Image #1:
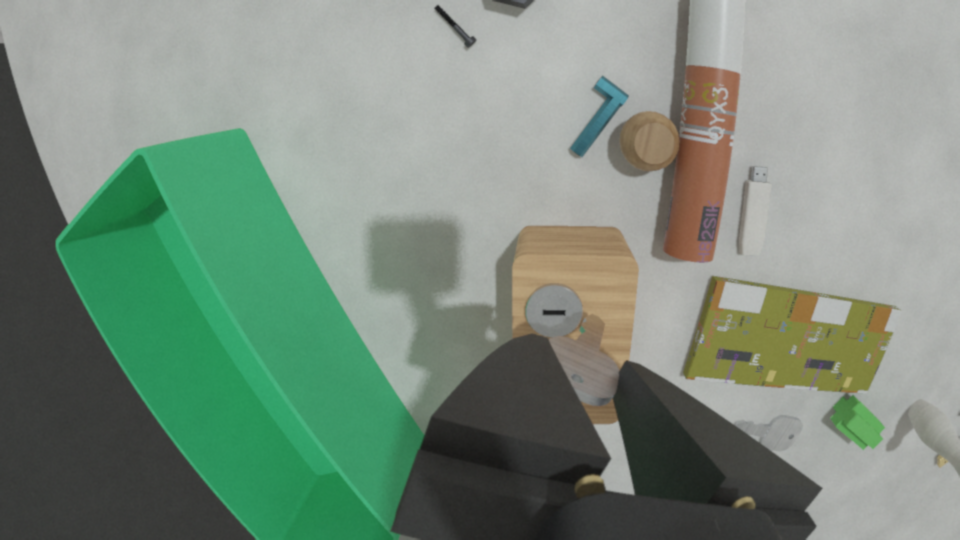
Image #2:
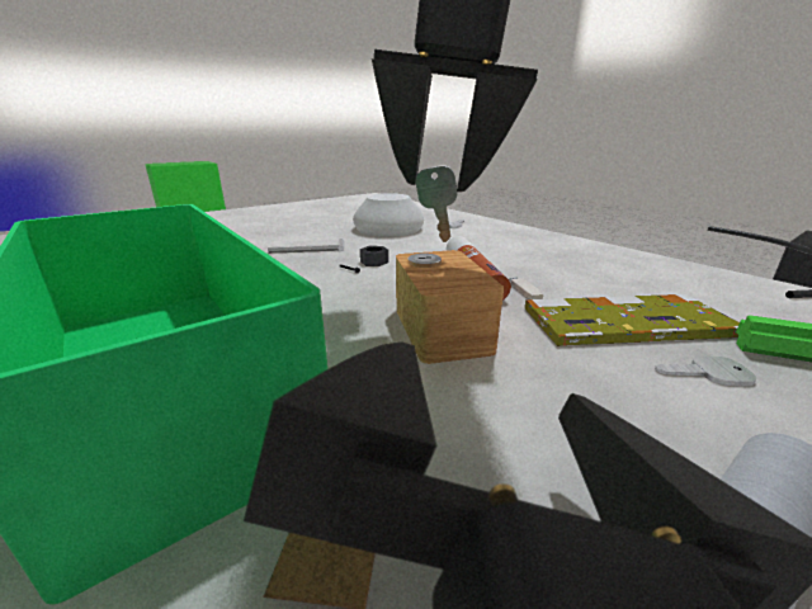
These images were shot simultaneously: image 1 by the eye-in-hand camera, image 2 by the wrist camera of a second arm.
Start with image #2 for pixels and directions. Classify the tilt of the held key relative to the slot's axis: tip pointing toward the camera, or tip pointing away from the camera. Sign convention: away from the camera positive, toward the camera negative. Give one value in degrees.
4

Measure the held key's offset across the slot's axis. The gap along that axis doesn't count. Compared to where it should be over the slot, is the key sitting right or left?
right

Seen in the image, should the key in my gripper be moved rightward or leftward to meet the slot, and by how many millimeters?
Leftward, 13.2 mm

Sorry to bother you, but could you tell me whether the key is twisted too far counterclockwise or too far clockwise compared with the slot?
Clockwise

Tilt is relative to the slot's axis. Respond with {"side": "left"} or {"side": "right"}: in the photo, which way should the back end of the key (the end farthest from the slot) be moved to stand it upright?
{"side": "right"}

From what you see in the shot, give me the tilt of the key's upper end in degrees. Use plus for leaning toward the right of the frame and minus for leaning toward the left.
-11°

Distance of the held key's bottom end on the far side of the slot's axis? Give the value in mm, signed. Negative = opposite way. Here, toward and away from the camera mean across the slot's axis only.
7.0

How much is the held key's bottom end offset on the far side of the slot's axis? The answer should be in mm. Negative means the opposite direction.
7.0

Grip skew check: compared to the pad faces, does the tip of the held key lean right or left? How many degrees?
right, 18°
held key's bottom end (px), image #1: (594, 317)
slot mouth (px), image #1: (554, 312)
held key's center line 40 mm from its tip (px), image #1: (577, 376)
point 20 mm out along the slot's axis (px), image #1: (554, 337)
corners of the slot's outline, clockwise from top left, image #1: (542, 309), (565, 310), (565, 315), (542, 315)
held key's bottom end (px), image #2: (445, 241)
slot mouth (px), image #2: (424, 257)
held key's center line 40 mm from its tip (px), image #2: (435, 181)
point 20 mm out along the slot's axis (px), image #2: (425, 228)
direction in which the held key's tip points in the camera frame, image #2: [0.20, 0.87, 0.46]
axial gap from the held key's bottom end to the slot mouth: 9.5 mm
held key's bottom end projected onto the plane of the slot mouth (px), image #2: (444, 255)
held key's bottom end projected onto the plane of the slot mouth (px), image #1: (592, 306)

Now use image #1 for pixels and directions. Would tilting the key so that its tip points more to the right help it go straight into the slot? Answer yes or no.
no

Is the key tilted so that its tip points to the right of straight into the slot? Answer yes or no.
yes
